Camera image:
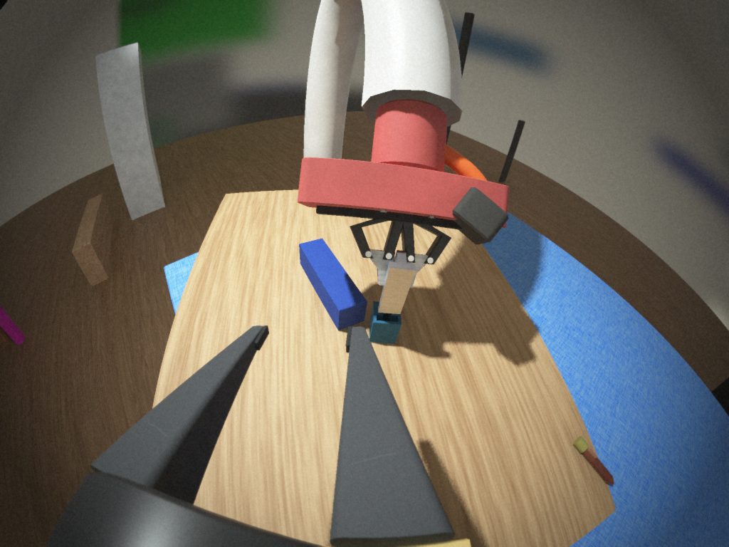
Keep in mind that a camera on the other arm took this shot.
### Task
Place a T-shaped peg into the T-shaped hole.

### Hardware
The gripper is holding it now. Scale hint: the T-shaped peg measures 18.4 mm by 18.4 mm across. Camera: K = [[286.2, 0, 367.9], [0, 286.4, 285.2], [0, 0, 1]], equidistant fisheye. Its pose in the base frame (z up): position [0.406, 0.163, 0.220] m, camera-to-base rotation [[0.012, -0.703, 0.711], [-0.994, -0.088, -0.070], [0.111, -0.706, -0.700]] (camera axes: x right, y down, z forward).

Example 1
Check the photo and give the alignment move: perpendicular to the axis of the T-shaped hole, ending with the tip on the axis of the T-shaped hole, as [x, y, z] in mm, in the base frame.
[-0.3, 0.0, 0.0]
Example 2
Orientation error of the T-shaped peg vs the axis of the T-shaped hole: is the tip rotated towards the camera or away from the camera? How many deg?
away, 7°
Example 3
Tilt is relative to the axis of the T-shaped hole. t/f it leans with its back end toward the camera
true
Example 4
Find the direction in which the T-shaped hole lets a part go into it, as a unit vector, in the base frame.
[0.00, 0.00, -1.00]
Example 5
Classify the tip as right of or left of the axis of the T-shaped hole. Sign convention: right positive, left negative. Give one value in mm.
-0.1
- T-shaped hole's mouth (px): (387, 312)
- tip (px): (389, 304)
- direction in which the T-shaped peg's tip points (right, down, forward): [-0.11, 0.62, 0.78]
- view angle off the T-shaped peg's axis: 36°
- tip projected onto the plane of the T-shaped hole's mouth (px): (387, 312)
